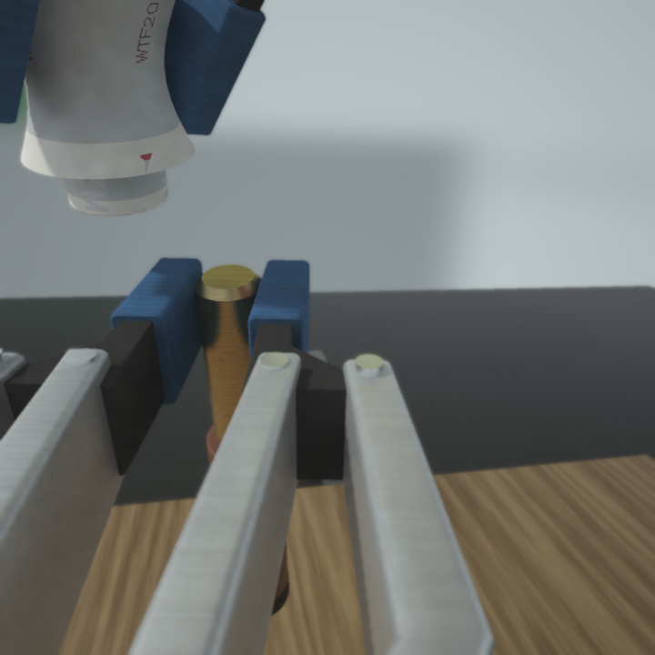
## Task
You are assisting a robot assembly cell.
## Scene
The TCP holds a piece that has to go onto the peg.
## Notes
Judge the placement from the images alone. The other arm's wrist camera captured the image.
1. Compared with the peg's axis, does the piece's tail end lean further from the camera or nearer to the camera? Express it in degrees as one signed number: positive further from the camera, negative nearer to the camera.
-2
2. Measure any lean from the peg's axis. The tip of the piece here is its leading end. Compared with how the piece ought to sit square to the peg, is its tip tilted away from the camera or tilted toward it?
Away from the camera
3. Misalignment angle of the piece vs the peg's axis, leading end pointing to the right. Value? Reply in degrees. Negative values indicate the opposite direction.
-1
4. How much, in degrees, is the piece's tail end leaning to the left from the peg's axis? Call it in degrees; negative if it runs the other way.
-1
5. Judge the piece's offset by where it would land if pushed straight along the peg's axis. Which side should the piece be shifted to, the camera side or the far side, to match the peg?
The camera side, 26.1 mm.
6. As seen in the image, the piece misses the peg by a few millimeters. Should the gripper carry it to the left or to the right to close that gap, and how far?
To the right, 21.9 mm
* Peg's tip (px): (228, 276)
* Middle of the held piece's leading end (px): (120, 197)
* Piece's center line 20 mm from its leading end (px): (104, 113)
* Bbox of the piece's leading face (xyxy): [69, 181, 168, 216]
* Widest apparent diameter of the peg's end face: 52 px
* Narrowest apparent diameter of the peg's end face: 24 px
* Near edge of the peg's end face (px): (232, 288)
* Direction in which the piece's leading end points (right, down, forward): [-0.04, 0.82, 0.57]
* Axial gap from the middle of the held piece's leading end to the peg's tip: 11.9 mm
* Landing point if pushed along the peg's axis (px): (129, 241)
